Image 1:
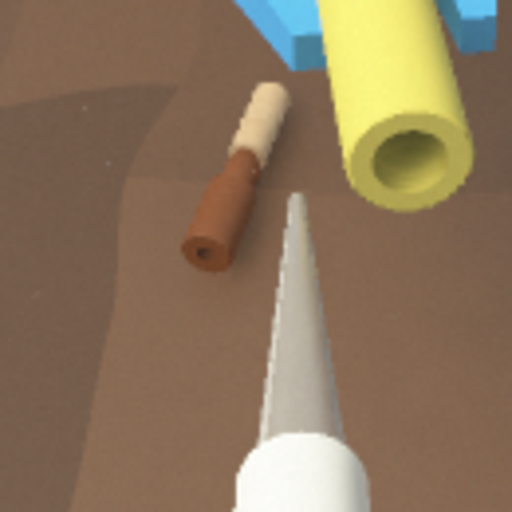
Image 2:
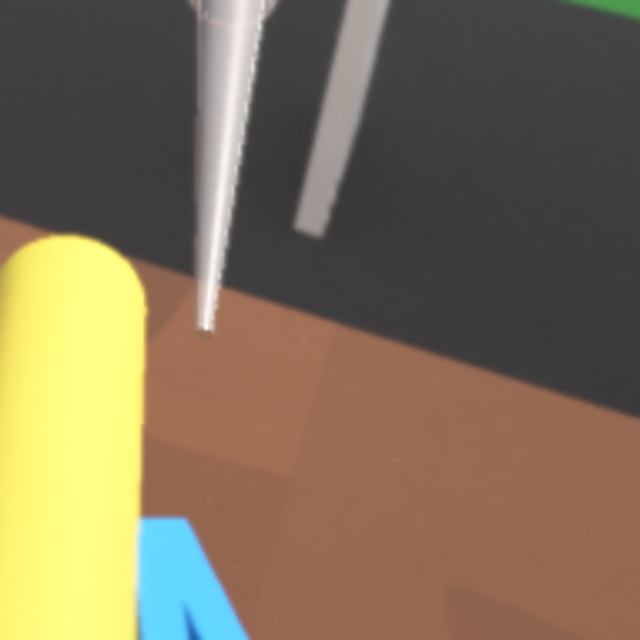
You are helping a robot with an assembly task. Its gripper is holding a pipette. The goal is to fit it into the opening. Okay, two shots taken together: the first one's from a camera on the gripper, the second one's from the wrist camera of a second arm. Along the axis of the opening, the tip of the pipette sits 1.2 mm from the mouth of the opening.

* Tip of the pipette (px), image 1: (297, 199)
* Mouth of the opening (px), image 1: (410, 161)
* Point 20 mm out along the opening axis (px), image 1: (436, 281)
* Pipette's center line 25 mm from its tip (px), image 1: (299, 310)
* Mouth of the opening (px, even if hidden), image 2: (68, 302)
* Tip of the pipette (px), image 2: (202, 334)
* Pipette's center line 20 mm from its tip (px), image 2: (215, 189)
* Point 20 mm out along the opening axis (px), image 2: (79, 194)
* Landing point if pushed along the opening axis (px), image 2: (202, 342)
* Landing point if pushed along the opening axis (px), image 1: (296, 192)
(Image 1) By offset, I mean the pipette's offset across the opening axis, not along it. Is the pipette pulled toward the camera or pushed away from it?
pushed
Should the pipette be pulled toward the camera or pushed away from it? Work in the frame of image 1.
pulled
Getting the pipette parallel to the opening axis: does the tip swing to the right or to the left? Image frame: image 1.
Left
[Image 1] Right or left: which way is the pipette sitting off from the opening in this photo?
left
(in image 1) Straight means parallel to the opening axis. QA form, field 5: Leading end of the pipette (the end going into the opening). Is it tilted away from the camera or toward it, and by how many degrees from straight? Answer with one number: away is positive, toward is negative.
13°
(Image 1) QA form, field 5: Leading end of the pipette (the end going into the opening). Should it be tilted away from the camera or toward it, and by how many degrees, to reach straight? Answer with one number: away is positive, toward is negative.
-13°
